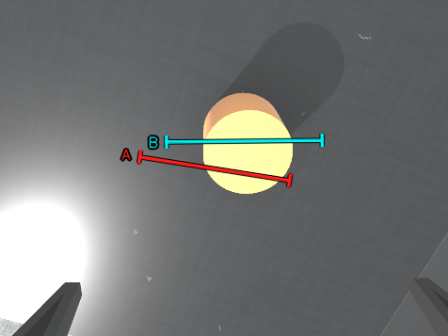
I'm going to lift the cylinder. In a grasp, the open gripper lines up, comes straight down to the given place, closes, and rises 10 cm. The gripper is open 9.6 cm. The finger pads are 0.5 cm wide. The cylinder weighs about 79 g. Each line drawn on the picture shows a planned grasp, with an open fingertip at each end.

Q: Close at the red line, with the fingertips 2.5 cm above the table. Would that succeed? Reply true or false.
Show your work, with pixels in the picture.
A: Open fingertips: (139, 157) and (289, 180)
Way in: clear.
The fingers overlap it by 1.6 cm from their tips.
They only catch its edge, so the first finger pushes it aside.
Answer: false
